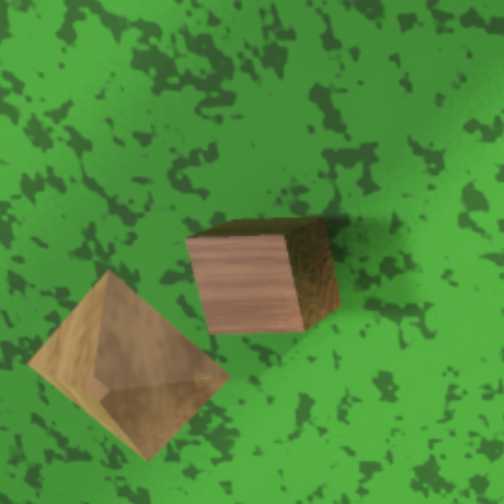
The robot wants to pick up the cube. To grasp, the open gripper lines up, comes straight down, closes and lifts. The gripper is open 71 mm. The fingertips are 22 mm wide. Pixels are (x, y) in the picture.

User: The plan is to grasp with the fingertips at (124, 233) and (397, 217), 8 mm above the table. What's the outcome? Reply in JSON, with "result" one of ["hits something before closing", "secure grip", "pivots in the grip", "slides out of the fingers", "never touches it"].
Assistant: {"result": "secure grip"}
